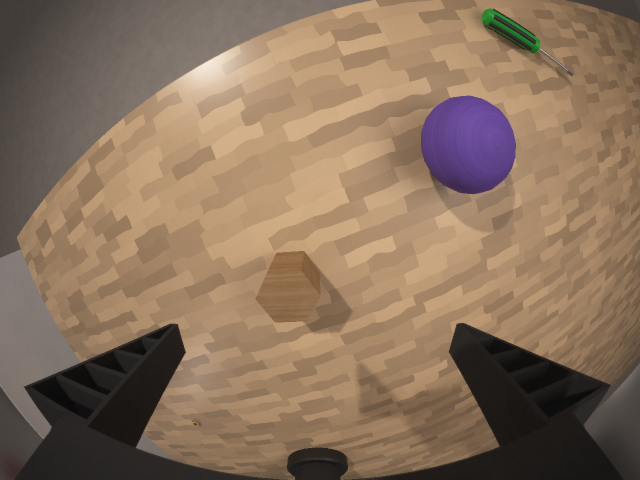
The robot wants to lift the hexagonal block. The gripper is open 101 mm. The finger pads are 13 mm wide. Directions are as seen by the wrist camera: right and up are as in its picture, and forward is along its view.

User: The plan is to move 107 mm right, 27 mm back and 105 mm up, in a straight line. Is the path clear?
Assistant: Yes.

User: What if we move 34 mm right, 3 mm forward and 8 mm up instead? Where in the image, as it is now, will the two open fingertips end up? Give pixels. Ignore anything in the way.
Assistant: (268, 323) and (515, 308)

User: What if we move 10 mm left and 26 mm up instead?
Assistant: (155, 269) and (434, 271)
